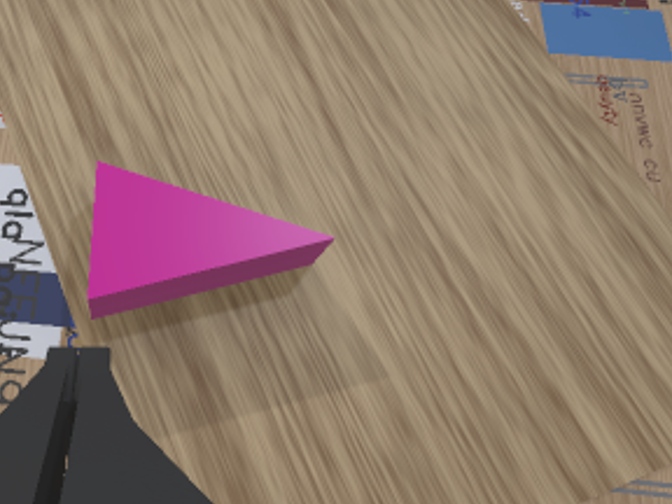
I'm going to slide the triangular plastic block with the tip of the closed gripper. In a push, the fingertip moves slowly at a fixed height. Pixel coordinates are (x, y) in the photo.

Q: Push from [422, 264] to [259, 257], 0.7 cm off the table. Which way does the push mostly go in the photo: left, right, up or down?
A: left

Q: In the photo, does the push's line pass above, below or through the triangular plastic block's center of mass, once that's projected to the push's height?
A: Through it

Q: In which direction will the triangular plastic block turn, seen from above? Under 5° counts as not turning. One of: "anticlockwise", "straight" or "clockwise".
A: straight
